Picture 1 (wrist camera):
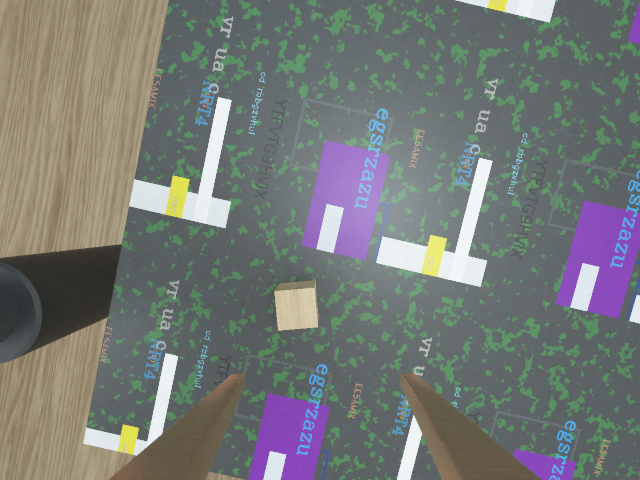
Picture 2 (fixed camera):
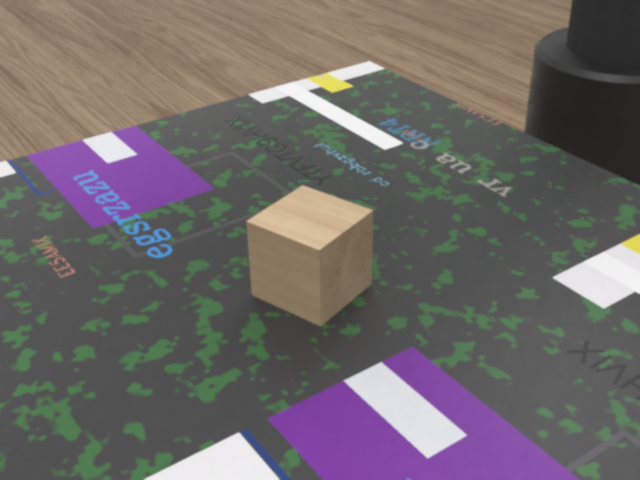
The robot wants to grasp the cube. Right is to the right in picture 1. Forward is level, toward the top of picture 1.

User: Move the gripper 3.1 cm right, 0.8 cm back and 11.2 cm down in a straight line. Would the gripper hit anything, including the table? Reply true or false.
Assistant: false
